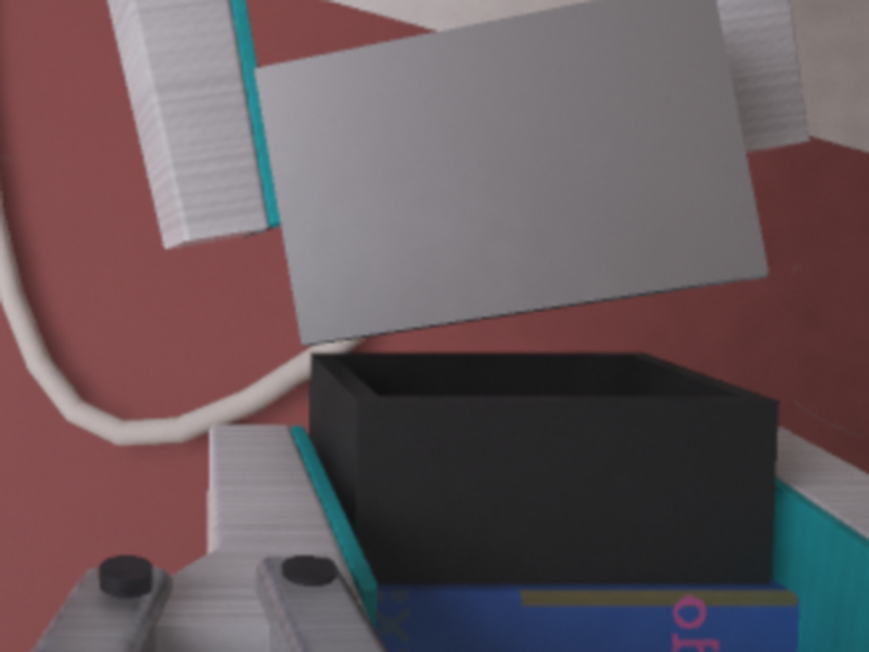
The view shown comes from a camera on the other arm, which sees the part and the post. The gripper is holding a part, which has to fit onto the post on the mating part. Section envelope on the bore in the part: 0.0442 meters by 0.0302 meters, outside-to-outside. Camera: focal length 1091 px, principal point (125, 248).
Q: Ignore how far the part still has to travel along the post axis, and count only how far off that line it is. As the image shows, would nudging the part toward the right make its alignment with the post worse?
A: No
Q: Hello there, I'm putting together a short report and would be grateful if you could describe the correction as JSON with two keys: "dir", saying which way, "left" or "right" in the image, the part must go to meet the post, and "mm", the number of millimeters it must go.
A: {"dir": "right", "mm": 2}
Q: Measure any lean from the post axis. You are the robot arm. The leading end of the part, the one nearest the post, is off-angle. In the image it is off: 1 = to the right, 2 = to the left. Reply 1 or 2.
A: 1
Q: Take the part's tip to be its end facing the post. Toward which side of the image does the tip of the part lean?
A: Right
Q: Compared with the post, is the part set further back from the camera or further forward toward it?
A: Further back
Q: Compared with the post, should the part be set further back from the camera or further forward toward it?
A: Further forward
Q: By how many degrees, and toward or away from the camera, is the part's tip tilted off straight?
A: 3 degrees, toward the camera.
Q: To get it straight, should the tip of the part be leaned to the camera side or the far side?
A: Lean it 3° to the far side.
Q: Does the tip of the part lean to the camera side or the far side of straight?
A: It leans to the camera side, by 3°.
